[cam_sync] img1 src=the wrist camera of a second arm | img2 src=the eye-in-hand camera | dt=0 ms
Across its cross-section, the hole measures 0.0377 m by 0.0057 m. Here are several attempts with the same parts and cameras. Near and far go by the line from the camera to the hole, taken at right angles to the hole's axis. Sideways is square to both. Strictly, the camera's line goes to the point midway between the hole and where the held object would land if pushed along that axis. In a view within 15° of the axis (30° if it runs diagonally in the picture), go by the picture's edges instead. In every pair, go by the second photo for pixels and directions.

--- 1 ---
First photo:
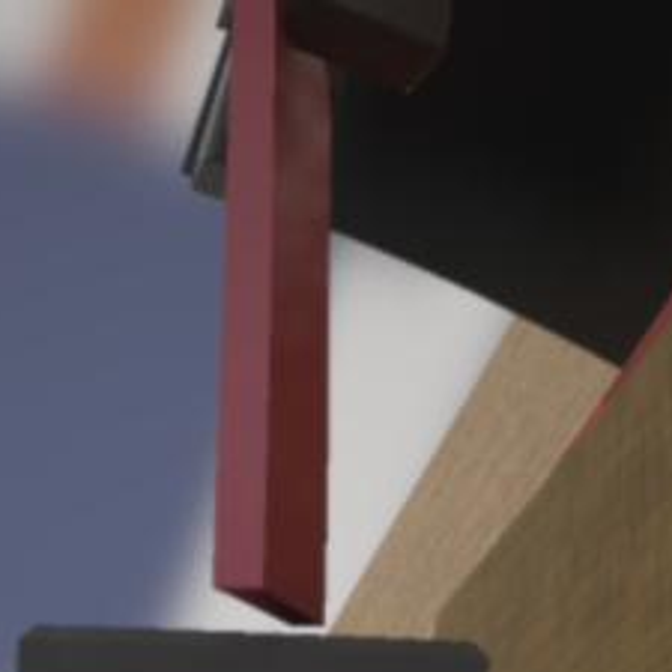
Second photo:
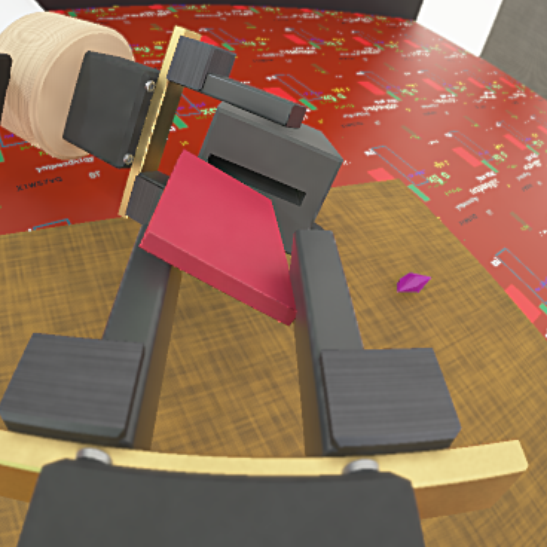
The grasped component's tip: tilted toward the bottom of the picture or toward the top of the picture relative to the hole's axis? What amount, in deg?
Up, 1°

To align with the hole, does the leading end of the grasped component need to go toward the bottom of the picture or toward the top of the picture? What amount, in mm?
Down, 0.5 mm

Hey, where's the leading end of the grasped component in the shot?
(225, 179)

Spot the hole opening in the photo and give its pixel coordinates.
(255, 180)

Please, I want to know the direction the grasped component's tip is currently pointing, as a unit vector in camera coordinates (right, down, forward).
[0.02, -0.35, 0.94]

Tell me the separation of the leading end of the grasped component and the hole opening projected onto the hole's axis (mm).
2.1 mm

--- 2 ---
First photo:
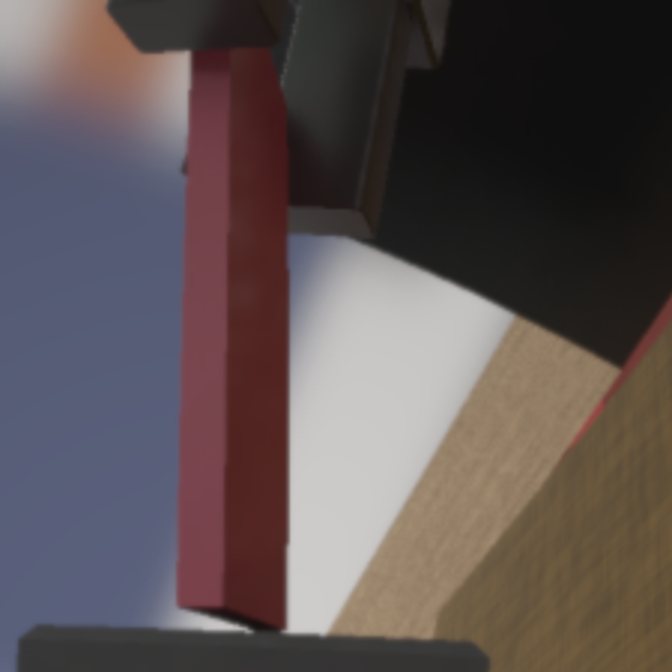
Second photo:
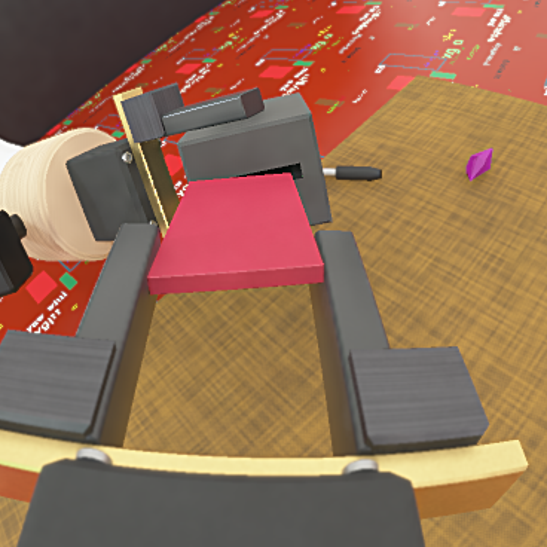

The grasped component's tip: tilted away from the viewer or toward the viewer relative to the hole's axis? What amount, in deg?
Away, 3°

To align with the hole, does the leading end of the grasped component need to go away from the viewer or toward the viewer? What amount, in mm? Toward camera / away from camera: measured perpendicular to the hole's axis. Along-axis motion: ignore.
Toward, 0.8 mm

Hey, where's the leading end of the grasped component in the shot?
(240, 182)

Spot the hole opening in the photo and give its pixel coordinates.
(250, 181)

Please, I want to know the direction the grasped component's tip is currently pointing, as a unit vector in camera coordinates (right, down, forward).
[0.06, -0.33, 0.94]

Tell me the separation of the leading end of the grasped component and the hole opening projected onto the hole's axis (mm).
1.0 mm

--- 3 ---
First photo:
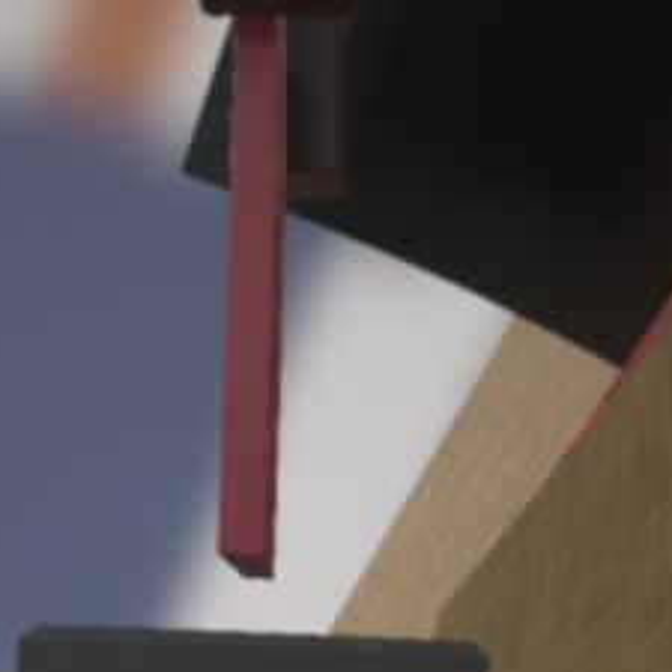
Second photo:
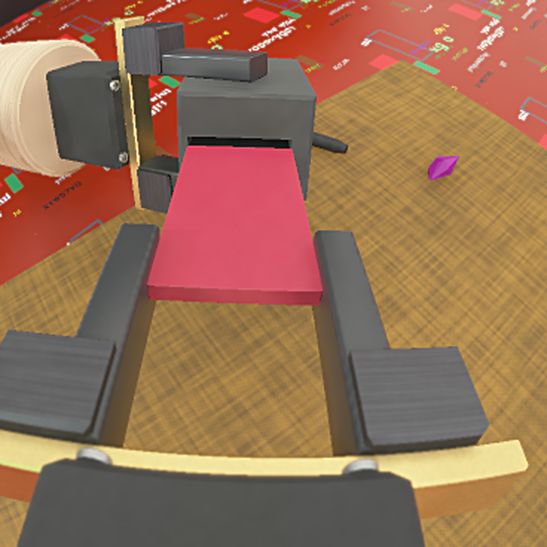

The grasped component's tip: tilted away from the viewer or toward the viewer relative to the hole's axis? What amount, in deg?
0°

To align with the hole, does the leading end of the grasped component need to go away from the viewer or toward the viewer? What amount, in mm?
0.0 mm

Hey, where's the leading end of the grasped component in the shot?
(239, 152)

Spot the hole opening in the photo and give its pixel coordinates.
(239, 145)

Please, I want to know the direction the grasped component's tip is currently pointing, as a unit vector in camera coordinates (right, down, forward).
[0.05, -0.51, 0.86]

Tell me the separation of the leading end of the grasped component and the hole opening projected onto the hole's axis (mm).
6.9 mm

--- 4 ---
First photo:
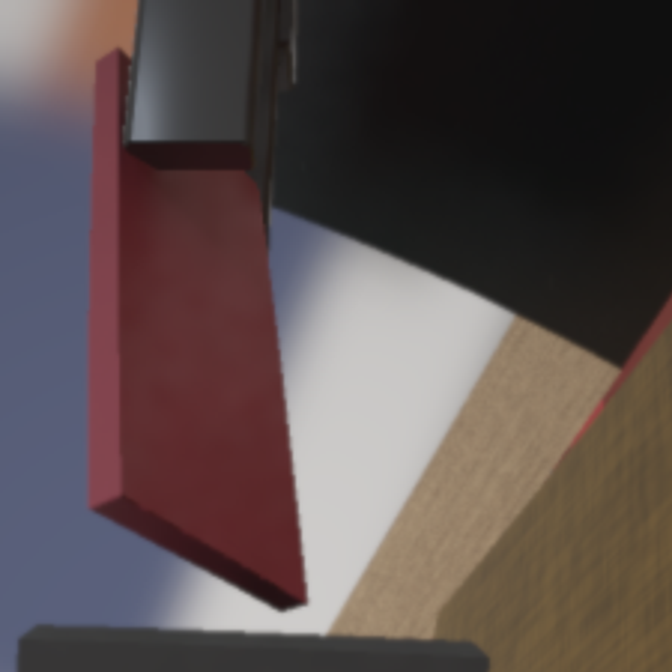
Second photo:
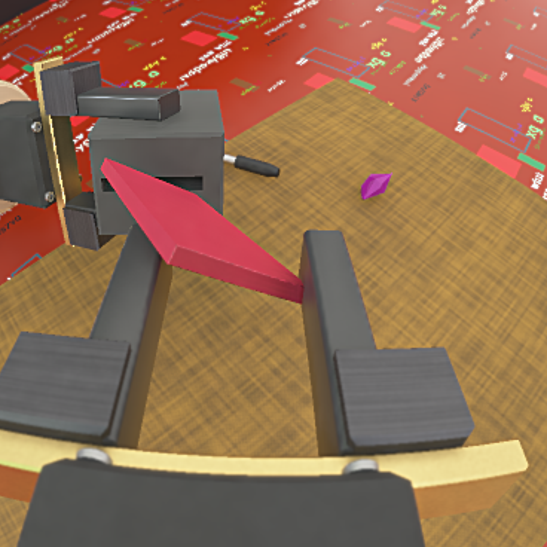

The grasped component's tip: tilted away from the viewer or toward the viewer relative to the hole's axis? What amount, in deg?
Away, 13°

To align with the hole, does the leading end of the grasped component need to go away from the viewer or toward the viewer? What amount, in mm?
Away, 4.2 mm

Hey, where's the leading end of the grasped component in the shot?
(149, 181)

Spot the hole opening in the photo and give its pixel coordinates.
(151, 184)

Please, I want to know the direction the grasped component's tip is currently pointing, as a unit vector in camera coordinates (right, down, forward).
[-0.40, -0.33, 0.86]

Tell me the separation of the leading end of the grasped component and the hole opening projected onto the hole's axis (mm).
7.5 mm

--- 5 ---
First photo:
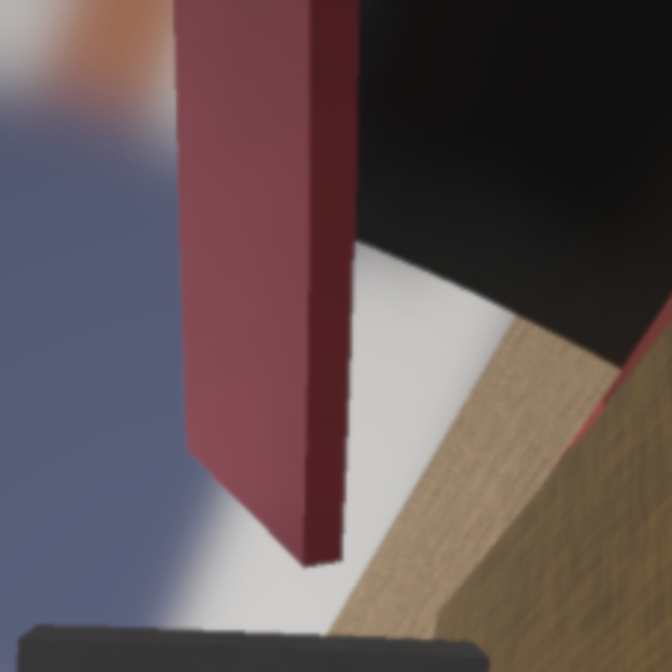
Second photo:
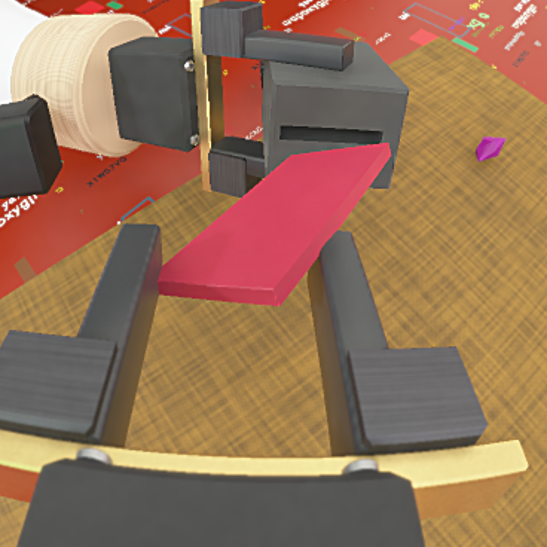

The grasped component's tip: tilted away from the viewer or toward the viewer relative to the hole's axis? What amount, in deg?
Away, 14°

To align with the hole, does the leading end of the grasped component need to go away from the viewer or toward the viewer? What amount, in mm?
Toward, 0.1 mm

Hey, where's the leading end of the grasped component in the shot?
(339, 154)

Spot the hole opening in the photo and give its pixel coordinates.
(332, 135)

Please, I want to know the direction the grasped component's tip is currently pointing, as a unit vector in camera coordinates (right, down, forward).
[0.55, -0.48, 0.68]

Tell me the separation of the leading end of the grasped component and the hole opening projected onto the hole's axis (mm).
14.9 mm
